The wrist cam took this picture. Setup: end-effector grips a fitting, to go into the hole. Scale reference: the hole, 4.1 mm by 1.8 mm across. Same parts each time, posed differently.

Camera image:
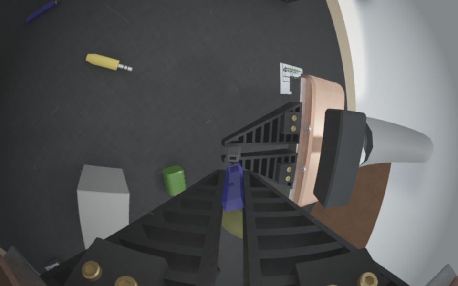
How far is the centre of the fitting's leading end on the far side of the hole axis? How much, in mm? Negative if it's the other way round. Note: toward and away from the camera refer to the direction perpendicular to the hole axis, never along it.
-3.2
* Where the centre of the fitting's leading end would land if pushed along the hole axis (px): (234, 153)

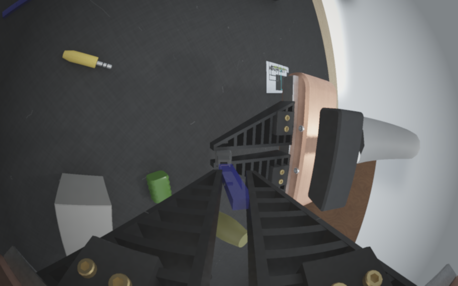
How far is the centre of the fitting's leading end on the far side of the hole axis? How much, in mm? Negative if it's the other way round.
-3.0
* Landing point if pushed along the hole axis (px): (222, 158)
